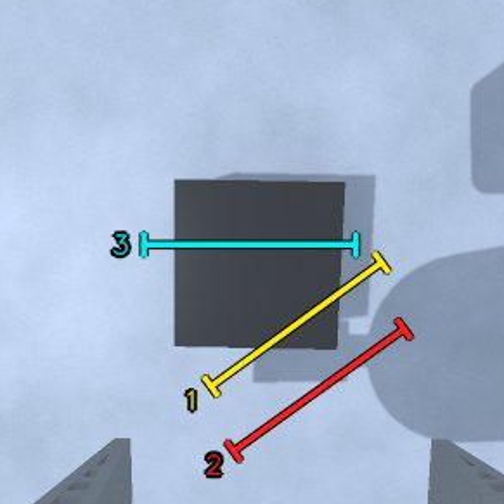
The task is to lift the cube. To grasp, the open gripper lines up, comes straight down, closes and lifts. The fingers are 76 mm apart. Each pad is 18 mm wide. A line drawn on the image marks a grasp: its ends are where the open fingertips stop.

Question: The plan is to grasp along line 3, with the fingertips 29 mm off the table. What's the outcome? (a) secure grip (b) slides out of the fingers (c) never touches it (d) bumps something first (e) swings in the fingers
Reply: a
